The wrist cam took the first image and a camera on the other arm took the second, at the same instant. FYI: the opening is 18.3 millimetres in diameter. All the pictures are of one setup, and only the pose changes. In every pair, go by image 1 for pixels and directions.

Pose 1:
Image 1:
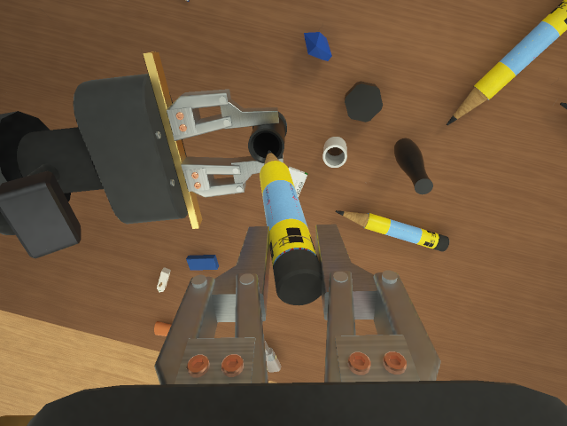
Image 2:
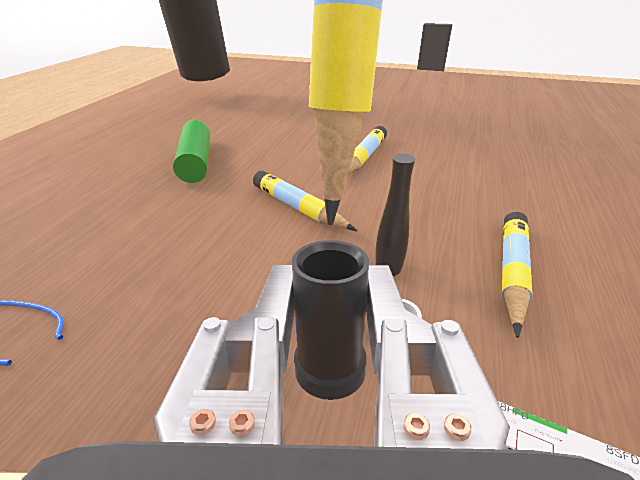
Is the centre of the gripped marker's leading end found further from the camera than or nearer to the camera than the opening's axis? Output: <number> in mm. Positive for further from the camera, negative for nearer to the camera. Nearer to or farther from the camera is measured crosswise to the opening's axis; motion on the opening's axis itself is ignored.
-0.8
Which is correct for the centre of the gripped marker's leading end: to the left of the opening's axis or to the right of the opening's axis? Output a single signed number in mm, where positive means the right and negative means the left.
2.7
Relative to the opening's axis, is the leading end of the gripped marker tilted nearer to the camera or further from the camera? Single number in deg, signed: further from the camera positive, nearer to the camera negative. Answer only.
-2
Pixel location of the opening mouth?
(266, 146)
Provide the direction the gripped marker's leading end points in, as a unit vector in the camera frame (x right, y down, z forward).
[-0.13, -0.54, 0.83]

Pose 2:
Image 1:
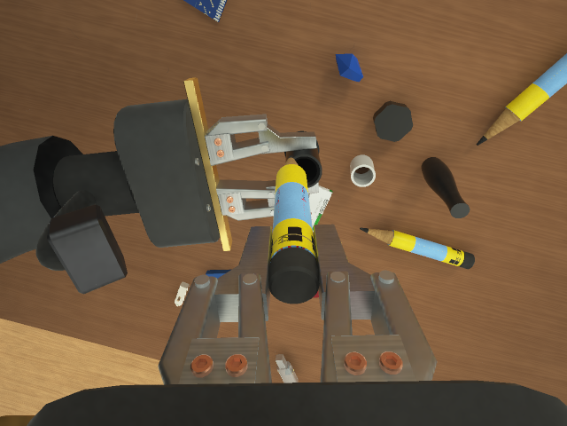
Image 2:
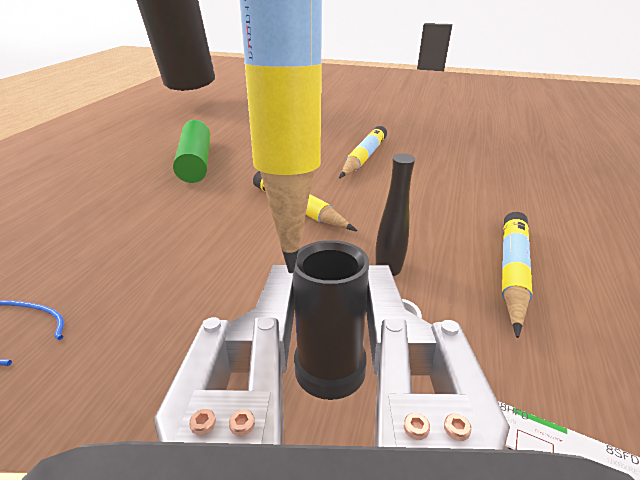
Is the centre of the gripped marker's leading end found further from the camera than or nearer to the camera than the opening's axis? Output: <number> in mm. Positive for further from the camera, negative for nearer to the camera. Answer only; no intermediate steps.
-11.7
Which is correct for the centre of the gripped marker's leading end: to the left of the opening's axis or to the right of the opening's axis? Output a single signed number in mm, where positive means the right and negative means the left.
-8.1
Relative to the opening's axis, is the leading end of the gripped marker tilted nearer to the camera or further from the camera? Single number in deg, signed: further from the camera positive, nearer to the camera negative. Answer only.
-1
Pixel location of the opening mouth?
(303, 171)
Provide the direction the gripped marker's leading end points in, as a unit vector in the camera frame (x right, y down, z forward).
[0.01, -0.51, 0.86]

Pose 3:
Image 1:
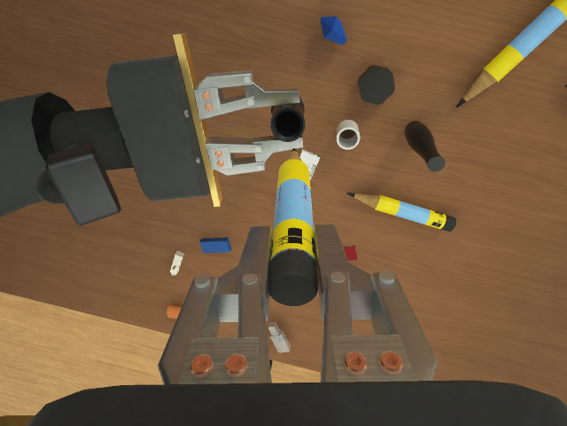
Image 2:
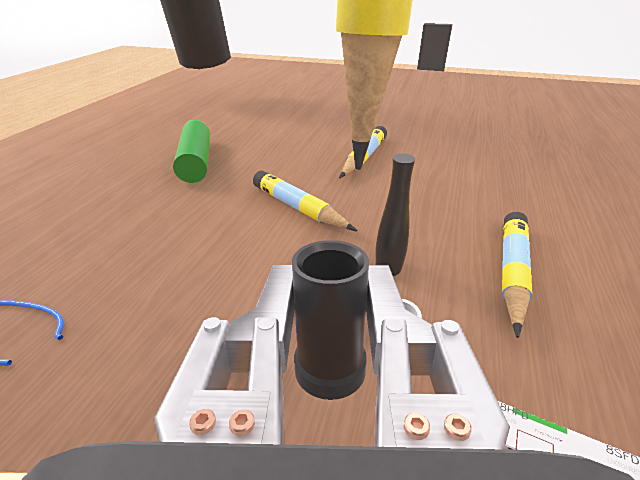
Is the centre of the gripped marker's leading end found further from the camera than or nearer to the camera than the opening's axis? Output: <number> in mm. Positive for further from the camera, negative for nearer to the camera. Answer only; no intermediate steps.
7.8
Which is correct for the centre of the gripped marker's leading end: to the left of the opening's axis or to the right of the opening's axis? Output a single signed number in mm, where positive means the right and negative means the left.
3.8
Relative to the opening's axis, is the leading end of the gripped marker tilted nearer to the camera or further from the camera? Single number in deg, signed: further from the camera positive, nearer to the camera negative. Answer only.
-3
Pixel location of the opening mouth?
(287, 125)
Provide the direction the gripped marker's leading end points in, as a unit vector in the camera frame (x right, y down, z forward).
[0.03, -0.56, 0.83]

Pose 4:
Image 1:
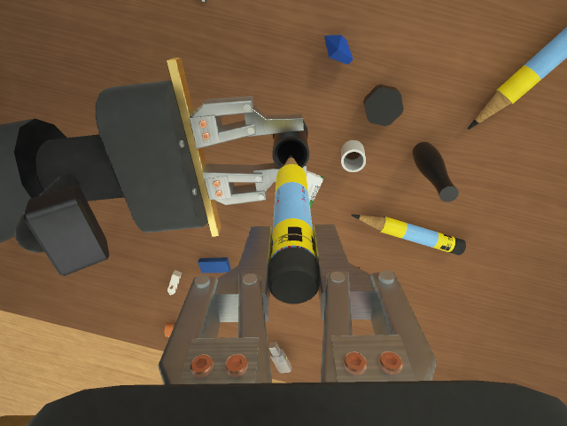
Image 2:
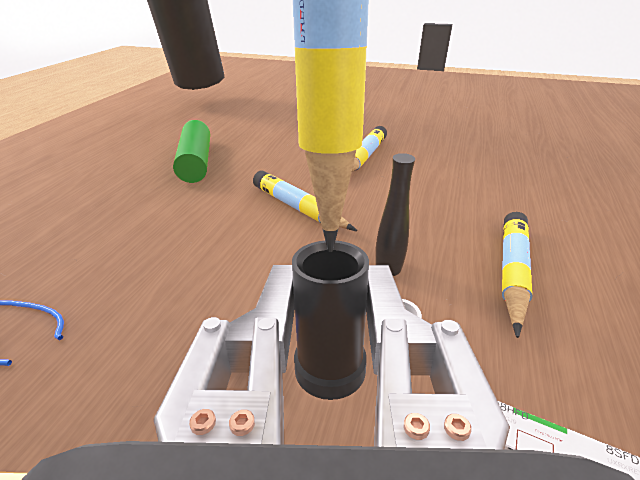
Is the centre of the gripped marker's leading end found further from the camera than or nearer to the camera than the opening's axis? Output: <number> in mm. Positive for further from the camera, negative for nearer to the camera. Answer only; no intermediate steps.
0.0
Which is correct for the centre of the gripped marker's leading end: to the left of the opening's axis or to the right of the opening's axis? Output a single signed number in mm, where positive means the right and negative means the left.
0.0
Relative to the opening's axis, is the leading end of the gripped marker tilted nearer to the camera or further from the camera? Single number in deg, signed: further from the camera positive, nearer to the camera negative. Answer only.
0
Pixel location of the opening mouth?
(290, 154)
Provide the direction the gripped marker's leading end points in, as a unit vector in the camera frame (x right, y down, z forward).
[0.01, -0.51, 0.86]

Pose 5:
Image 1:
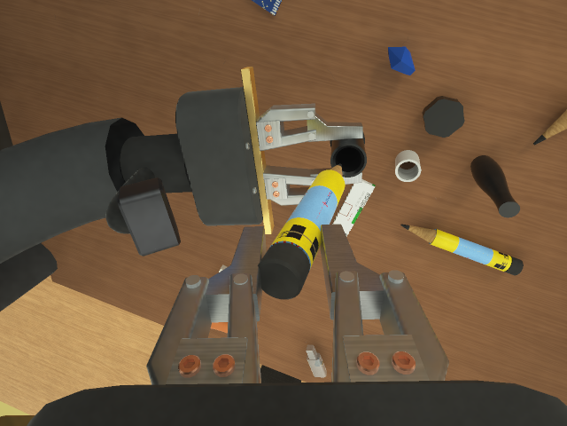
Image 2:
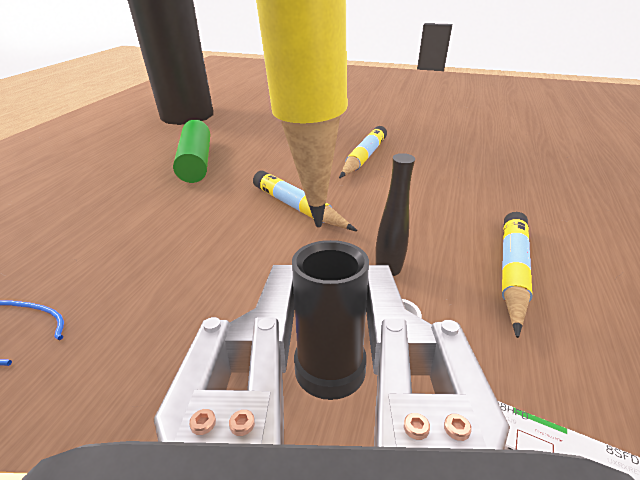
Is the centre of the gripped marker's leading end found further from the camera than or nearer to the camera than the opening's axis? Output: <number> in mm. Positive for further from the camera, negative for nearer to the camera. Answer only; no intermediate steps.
-3.4
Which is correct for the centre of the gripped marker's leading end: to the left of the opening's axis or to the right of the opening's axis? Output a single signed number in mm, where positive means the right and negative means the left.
-5.5
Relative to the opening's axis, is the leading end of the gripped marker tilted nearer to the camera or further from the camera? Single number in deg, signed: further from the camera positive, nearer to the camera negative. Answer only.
2
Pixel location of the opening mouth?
(348, 160)
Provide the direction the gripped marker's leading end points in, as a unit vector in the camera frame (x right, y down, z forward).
[0.32, -0.45, 0.84]
